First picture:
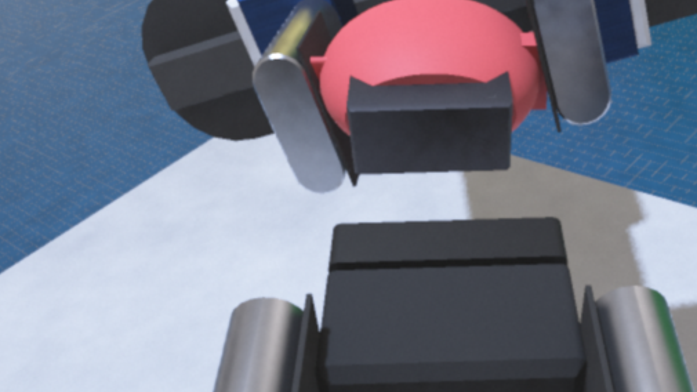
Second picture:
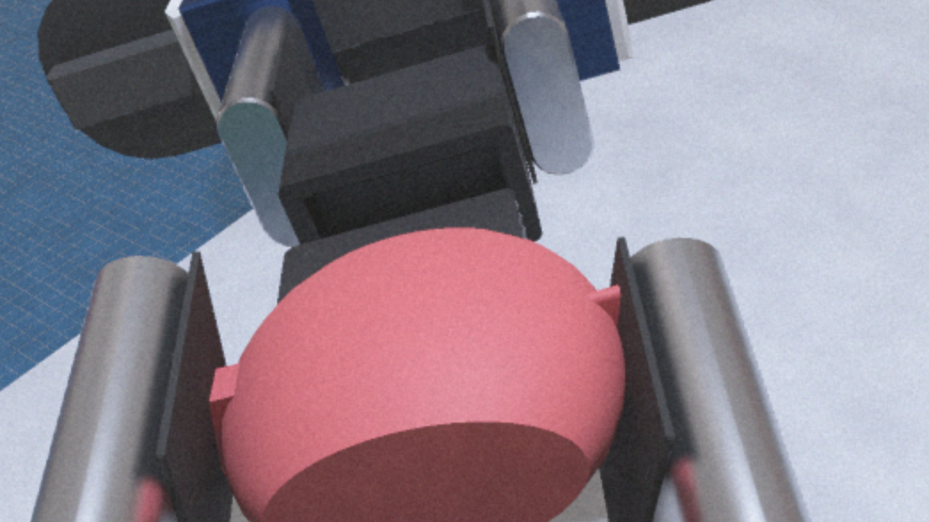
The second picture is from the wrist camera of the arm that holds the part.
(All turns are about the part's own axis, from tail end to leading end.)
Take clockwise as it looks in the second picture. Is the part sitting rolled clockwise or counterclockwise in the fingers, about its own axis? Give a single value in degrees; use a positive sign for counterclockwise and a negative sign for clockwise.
+16
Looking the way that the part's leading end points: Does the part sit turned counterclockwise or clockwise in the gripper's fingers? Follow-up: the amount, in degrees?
Counterclockwise, 16 degrees
